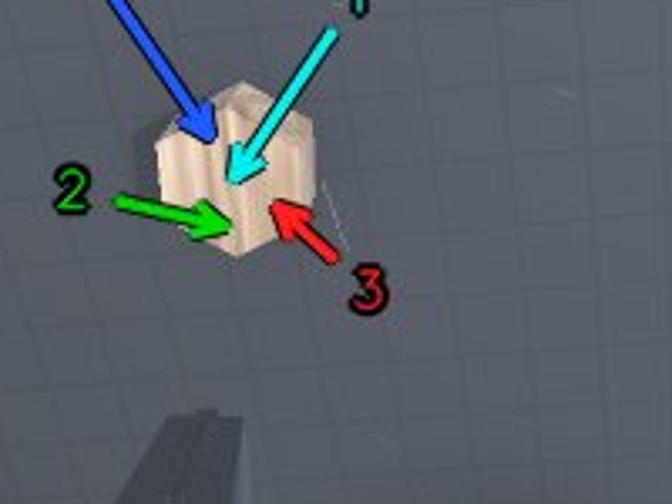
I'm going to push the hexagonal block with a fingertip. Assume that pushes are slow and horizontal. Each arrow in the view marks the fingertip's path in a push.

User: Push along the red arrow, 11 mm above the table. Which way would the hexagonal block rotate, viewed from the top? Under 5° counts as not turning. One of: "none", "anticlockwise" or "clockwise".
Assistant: none
